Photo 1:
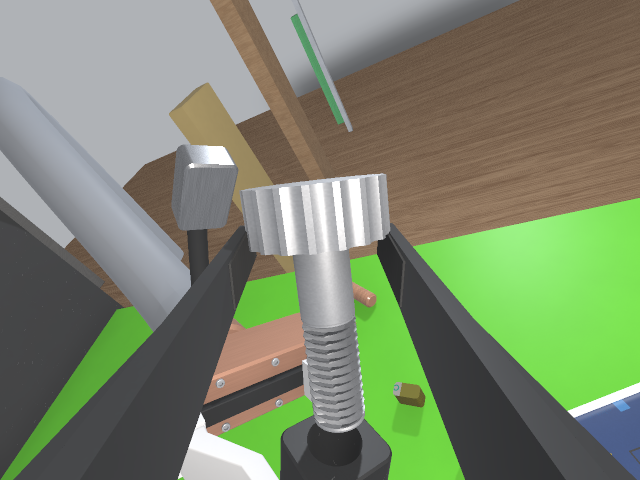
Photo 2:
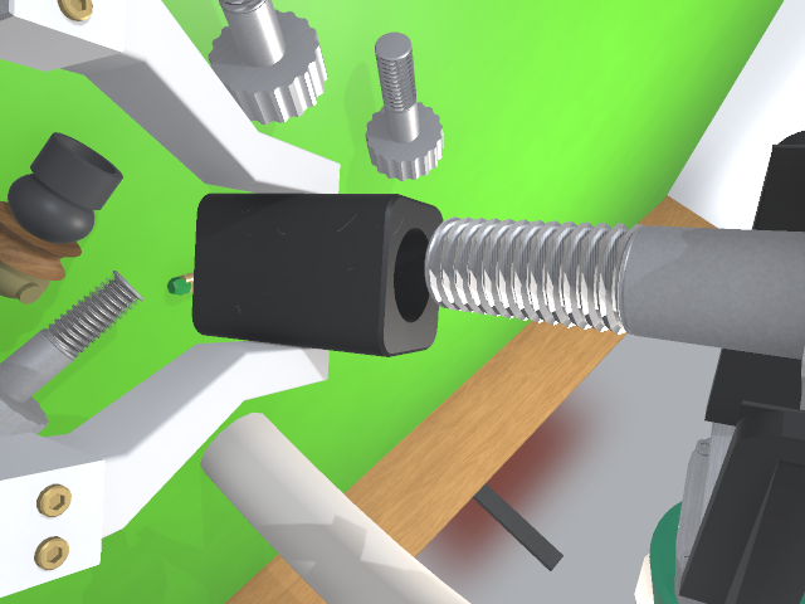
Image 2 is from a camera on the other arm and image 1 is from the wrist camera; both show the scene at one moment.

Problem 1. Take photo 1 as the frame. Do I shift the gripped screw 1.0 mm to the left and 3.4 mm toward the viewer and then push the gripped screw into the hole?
No. Tilt the gripped screw's tail end 10° to the right and 9° toward the viewer, pivoting on its tip. Then make that move, and slide it straight in.
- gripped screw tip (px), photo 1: x=339, y=415
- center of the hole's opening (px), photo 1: x=334, y=439
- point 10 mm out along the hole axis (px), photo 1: x=336, y=420
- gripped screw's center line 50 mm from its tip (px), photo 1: x=325, y=289
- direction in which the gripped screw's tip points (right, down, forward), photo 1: [0.11, 0.98, 0.19]
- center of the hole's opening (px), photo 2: x=414, y=275
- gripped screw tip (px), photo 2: x=449, y=263
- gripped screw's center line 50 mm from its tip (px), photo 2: x=697, y=286
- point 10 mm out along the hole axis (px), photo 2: x=456, y=278
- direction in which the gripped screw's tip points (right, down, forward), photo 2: [-0.78, -0.11, 0.61]
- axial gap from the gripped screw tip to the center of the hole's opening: 8.9 mm
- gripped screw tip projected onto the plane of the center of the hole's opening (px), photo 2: x=411, y=261
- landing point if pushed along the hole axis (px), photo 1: x=338, y=432
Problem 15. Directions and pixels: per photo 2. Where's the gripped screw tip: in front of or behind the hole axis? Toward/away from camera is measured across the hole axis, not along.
in front
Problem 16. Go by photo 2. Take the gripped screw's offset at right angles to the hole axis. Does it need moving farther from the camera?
Yes.
